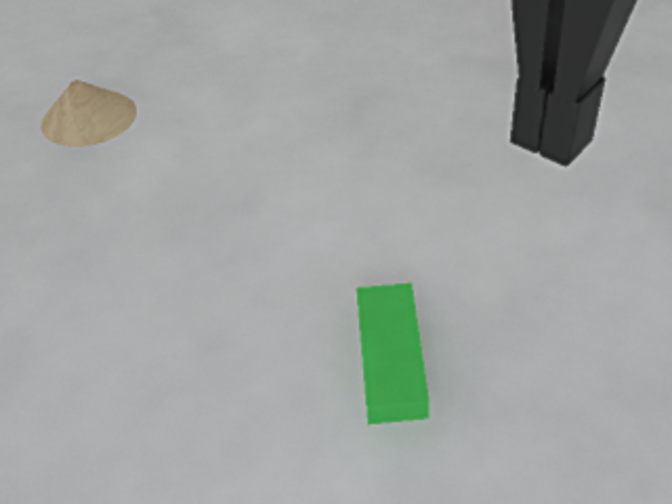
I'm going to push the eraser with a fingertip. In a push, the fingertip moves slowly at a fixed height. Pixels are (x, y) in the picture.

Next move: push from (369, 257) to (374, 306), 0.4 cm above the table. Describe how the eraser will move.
It slides along with almost no turn.
